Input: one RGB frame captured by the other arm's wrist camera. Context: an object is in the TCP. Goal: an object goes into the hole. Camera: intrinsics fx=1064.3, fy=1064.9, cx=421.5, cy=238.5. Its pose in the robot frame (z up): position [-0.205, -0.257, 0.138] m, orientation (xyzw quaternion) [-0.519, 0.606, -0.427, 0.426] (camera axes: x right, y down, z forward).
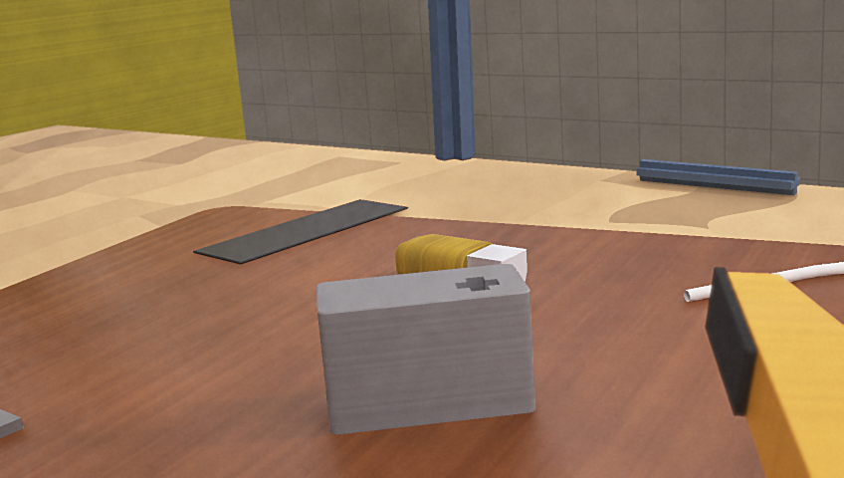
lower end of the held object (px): (455, 157)
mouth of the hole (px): (477, 283)
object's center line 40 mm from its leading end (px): (449, 6)
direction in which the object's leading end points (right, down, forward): [0.05, 0.96, 0.27]
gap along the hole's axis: 37.6 mm
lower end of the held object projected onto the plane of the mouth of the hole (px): (464, 289)
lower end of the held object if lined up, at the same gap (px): (469, 153)

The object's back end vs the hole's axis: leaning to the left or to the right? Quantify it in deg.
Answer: right, 1°

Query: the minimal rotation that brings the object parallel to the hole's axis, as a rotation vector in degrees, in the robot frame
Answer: [-1, 0, 0]

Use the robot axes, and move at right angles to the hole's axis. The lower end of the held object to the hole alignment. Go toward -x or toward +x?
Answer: +x

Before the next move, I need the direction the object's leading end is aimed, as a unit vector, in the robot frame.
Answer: [0.00, 0.02, -1.00]

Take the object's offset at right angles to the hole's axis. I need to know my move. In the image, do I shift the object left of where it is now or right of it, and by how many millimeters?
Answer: Right of it, 3.8 mm

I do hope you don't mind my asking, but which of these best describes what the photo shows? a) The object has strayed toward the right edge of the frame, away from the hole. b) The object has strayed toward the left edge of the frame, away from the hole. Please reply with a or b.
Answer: b

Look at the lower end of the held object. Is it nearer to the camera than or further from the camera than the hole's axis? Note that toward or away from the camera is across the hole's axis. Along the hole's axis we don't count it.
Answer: nearer

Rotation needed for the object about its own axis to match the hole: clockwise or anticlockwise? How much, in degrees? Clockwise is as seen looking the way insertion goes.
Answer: clockwise, 29°

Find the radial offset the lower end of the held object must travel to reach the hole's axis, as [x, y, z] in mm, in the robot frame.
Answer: [3.8, -4.3, 0.0]

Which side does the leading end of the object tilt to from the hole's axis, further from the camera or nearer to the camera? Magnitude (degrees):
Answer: 0°
